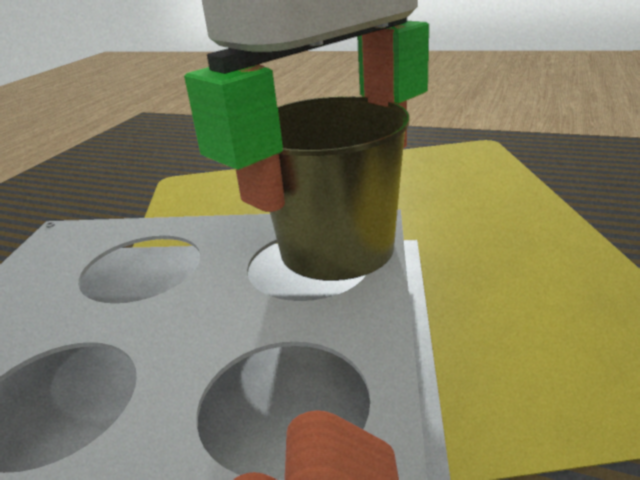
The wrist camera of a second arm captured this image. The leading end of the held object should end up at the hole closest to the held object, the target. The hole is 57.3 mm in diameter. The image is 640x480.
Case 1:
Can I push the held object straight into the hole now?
No. Move the held object 13.9 mm left and 10.4 mm toward the camera. Then push it straight in.
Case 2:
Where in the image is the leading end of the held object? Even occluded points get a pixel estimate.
[337, 247]
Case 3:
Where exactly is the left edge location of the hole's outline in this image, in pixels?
[247, 268]
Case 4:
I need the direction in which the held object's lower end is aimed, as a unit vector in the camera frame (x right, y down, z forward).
[0.08, 0.86, 0.51]
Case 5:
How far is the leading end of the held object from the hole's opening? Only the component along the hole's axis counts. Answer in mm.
0.2 mm
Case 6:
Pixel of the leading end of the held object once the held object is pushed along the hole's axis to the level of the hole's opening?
[337, 247]
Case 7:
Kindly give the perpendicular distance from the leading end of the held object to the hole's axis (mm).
17.4 mm
